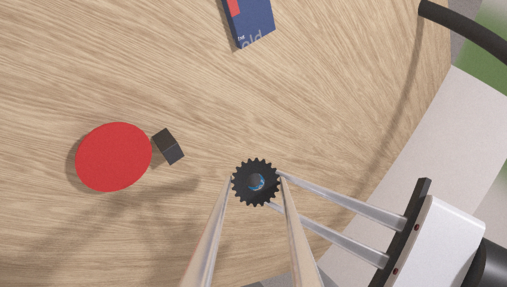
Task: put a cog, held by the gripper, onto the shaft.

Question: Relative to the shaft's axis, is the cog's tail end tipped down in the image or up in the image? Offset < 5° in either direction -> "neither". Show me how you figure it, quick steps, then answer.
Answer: Leading end at (255, 181)
10 mm back along its center line: (255, 182)
If it were straight, that would be at (255, 182)
The difference has a component of 0.5 px up in the image
At about 1.67 px/mm, that's 0.5 / 1.67 = 0.3 mm
Its tail end leans asin(0.3 / 10) = 2° that way, so its leading end points down in the image
So: neither
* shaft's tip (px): (252, 179)
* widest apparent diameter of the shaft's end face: 16 px
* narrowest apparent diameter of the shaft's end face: 16 px
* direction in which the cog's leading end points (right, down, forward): [-0.01, 0.09, 1.00]
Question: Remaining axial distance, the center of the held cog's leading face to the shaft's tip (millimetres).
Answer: Hard to tell from nearly end-on: roughly 5 to 24 mm. A side view would help.
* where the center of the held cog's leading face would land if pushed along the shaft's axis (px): (255, 180)
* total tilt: 2°
